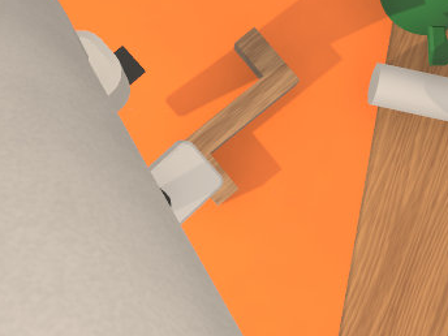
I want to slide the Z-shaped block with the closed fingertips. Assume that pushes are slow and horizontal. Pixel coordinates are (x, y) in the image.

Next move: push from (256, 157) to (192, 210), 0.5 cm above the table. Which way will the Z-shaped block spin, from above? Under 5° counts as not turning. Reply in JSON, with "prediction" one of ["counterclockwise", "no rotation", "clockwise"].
{"prediction": "clockwise"}

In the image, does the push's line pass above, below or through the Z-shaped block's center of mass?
Below it

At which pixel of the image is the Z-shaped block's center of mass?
(236, 116)

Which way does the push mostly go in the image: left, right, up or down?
left
